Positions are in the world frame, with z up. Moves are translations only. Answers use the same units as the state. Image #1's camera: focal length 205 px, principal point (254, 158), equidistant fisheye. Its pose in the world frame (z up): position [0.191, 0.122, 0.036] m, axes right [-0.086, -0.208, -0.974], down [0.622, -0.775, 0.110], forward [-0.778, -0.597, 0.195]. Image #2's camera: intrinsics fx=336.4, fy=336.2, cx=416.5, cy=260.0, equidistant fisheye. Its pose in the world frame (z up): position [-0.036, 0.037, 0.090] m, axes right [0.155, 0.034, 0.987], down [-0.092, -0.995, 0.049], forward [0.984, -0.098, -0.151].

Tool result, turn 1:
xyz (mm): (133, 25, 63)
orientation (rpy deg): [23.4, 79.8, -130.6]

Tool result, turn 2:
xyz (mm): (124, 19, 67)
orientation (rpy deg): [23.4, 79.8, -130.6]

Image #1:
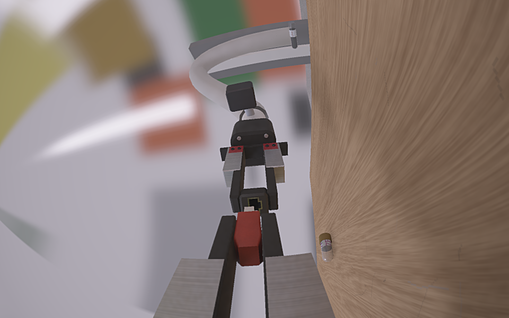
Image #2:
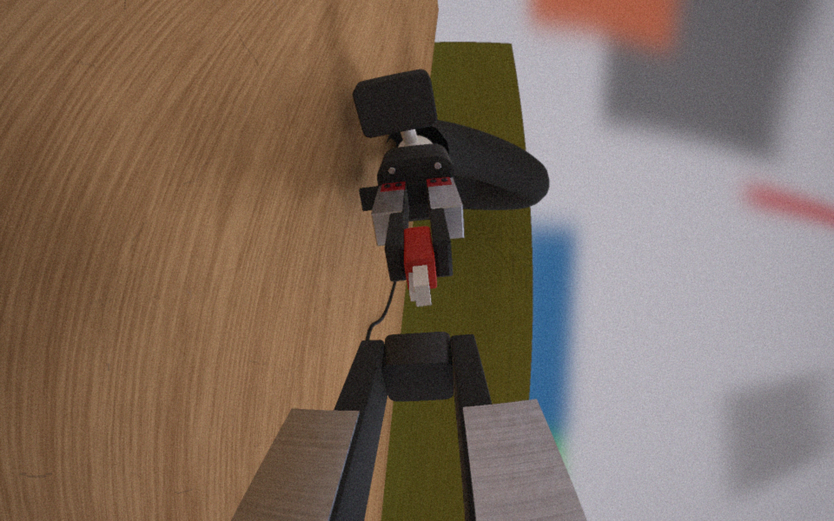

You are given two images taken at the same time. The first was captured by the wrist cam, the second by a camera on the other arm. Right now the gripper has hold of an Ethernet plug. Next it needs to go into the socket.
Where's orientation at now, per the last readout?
[23.4, 79.8, -130.6]

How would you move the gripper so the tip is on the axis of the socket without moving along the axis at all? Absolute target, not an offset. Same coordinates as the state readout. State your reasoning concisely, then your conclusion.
Now at (124, 19, 67)
Move by (2, -4, -1)
x: 124 + 2 = 126
y: 19 - 4 = 15
z: 67 - 1 = 66
Final answer: (126, 15, 66)
